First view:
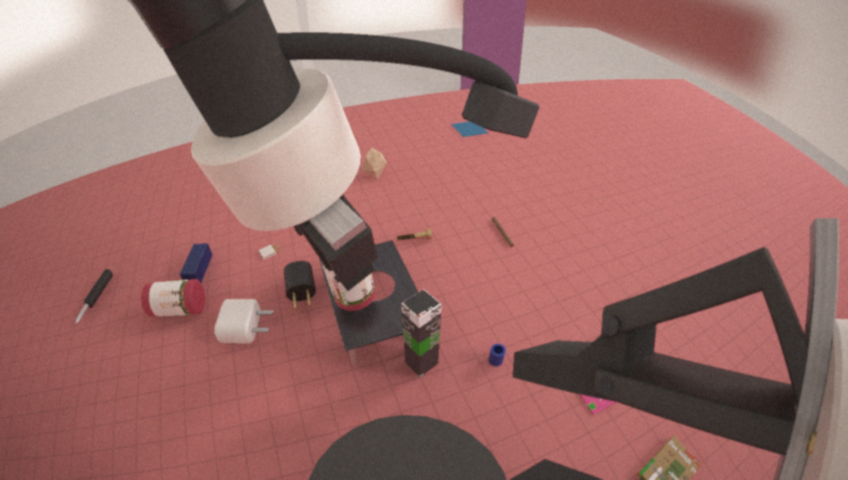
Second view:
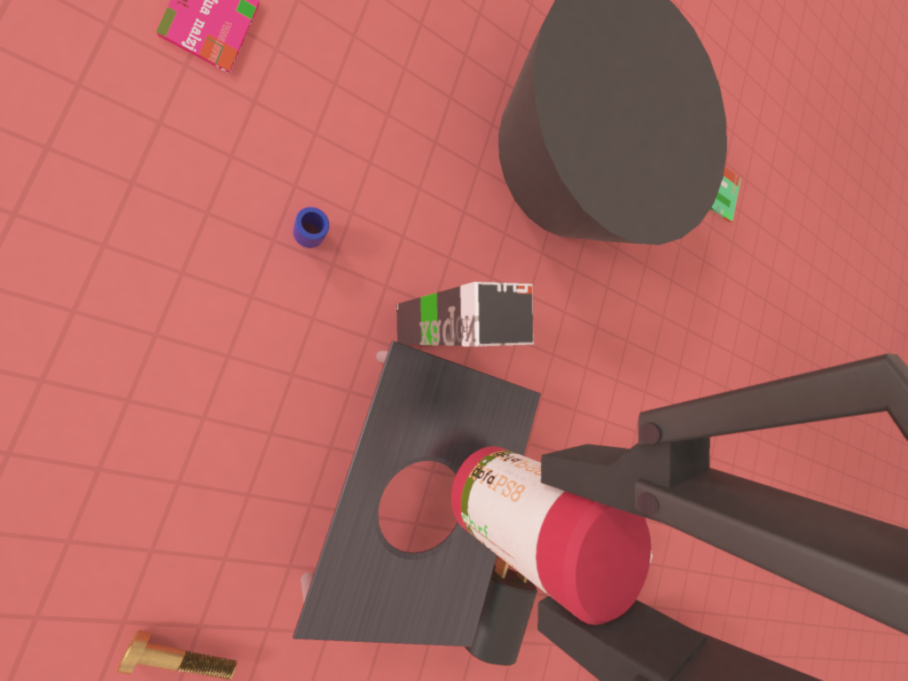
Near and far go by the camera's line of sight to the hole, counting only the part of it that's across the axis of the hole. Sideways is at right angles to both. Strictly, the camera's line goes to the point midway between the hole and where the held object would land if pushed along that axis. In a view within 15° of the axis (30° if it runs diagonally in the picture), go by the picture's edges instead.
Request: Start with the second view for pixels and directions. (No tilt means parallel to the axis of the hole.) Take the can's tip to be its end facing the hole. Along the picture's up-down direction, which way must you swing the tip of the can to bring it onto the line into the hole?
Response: Upward
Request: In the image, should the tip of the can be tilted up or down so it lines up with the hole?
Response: up
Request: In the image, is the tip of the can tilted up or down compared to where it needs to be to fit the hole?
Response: down
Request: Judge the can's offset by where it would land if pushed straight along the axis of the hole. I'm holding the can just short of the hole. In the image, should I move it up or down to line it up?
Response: down
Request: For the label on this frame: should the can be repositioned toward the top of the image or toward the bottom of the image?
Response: Bottom
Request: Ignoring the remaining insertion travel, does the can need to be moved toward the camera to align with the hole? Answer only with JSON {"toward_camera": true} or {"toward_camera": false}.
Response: {"toward_camera": true}
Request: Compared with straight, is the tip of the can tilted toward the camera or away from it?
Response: The tip is tilted 4° toward the camera.
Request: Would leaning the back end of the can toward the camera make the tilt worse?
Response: No
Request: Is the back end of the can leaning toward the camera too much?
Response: No
